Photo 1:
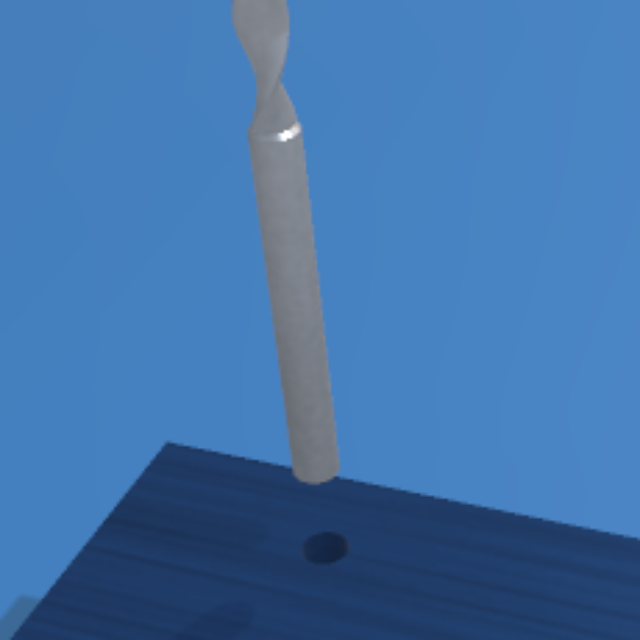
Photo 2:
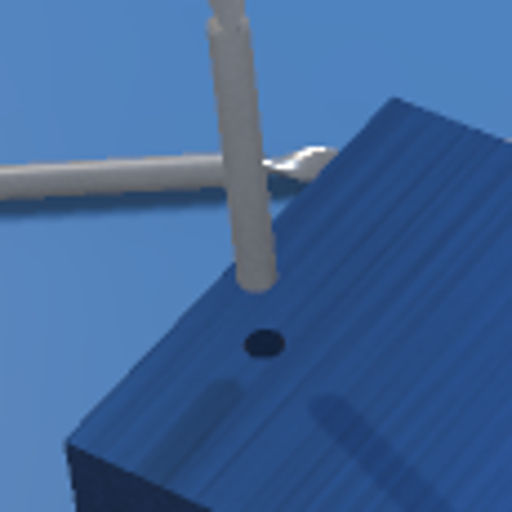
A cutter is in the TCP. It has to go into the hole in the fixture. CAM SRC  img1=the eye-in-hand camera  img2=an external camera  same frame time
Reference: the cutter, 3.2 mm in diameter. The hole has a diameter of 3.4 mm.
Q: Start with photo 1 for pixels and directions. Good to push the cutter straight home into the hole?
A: Yes. It's lined up and straight, so slide it straight in.
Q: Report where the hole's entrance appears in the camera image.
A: [325, 548]
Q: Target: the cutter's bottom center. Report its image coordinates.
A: [316, 472]
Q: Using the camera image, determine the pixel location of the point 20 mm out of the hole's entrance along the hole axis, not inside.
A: [295, 316]
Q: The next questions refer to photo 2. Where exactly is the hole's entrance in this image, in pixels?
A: [264, 344]
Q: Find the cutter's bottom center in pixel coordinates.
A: [257, 280]
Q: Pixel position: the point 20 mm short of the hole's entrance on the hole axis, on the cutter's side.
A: [242, 161]
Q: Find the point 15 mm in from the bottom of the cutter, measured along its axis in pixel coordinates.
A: [241, 139]
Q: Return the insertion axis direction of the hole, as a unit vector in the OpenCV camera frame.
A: [0.09, 0.69, 0.71]
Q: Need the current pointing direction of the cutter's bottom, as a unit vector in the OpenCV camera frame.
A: [0.08, 0.70, 0.71]
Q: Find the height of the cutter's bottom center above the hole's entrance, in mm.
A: 7.1
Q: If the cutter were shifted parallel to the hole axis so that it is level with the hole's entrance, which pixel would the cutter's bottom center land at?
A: [264, 343]
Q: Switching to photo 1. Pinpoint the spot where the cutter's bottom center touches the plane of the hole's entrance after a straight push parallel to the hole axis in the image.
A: [326, 548]
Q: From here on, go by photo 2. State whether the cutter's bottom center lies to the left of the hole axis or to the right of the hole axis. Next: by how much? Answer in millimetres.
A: 0.0 mm
